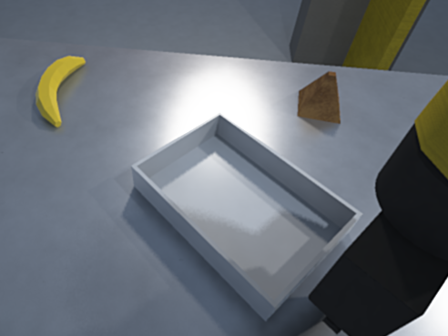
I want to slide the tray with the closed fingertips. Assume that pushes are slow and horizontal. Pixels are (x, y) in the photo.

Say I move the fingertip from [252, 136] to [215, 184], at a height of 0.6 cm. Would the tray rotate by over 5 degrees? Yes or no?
Yes
